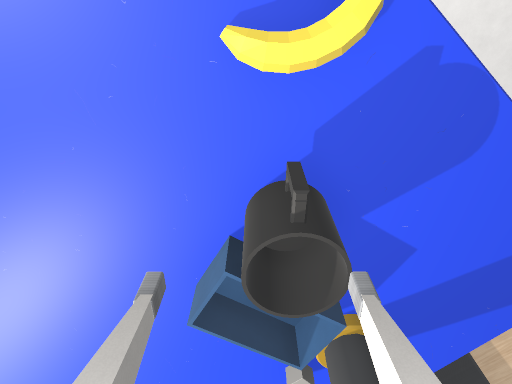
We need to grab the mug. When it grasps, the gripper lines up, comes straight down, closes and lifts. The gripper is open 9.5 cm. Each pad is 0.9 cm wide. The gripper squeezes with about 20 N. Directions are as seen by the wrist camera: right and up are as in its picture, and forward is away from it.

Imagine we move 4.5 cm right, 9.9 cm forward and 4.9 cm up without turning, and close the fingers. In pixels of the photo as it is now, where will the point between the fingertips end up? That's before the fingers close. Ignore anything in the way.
[310, 187]

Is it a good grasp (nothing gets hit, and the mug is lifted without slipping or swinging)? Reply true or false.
true
